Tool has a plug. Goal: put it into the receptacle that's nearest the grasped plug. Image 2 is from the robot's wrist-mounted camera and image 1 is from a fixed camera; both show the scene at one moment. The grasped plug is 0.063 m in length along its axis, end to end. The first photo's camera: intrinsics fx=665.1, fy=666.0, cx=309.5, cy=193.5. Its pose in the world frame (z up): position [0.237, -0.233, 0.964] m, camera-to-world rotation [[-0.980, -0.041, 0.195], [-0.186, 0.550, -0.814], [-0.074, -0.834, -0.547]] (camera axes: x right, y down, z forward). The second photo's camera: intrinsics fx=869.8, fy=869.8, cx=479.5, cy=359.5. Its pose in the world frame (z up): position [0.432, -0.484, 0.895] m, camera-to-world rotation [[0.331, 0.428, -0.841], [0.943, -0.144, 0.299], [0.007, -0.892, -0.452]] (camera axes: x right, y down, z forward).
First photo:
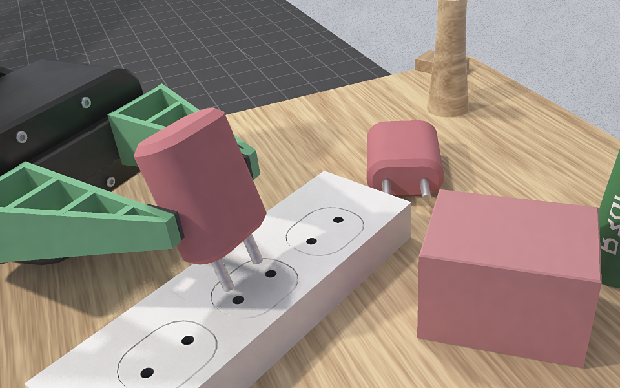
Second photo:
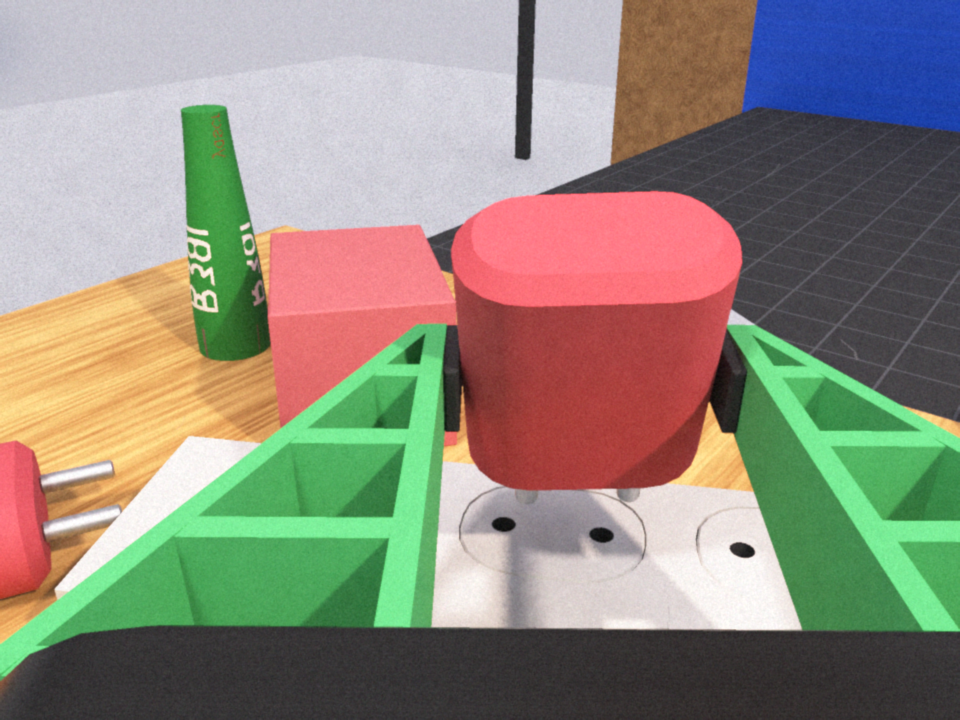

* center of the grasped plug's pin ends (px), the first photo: (244,275)
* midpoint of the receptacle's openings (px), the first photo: (254,286)
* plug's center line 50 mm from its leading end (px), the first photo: (192,159)
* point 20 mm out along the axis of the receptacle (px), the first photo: (248,247)
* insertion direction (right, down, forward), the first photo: [0.07, 0.83, 0.55]
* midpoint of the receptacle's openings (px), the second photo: (552,529)
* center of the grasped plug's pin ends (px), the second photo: (577,495)
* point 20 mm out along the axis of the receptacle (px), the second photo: (557,442)
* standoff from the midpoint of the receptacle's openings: 8.8 mm
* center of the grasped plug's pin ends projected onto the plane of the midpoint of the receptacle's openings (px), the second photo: (574,532)
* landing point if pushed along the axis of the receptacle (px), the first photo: (247,292)
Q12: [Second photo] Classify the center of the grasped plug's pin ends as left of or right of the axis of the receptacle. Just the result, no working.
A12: right
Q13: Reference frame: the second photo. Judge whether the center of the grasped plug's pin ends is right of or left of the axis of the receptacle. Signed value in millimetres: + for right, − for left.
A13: 4.3
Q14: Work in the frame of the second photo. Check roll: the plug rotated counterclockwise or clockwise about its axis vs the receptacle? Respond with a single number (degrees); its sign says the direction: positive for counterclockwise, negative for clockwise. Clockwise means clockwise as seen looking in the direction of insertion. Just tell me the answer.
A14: 9
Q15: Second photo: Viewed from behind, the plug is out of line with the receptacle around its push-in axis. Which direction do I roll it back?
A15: Clockwise
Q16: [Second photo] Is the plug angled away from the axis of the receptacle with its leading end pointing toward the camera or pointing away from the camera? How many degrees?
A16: away, 21°
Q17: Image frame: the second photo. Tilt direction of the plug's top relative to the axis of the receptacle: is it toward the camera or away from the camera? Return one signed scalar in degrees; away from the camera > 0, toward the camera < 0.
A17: -21
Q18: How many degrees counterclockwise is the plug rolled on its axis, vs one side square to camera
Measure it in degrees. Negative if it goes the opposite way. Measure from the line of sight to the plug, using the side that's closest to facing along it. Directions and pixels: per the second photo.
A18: 7
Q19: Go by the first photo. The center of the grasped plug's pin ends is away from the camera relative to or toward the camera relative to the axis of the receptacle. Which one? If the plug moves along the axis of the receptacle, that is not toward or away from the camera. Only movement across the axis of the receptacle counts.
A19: toward
